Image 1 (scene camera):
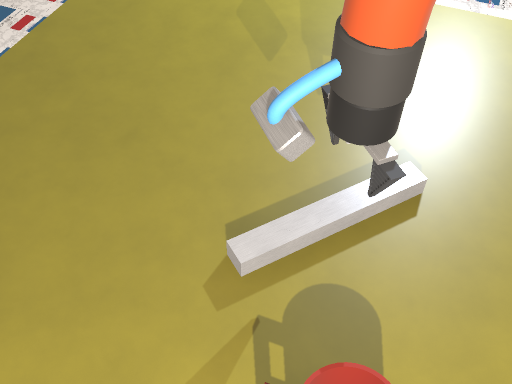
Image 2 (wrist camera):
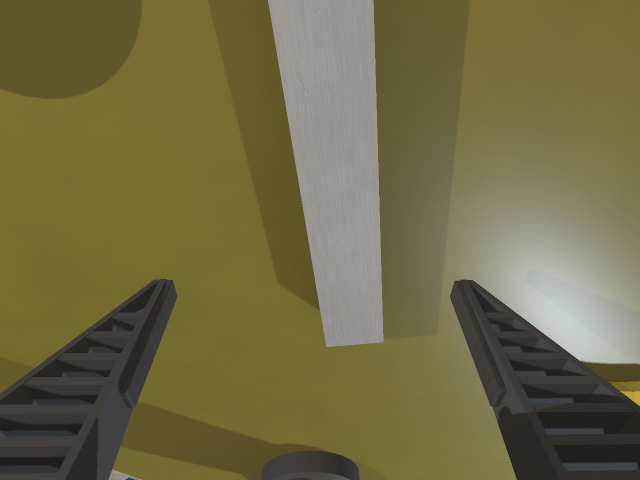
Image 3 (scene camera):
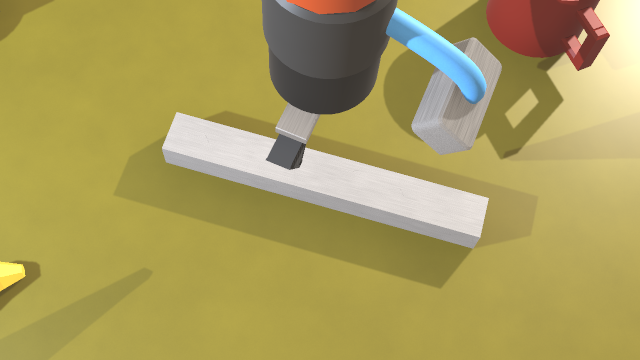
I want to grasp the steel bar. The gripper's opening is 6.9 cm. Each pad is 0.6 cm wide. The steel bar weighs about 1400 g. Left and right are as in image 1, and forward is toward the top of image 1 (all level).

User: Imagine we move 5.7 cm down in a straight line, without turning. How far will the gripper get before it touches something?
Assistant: All the way
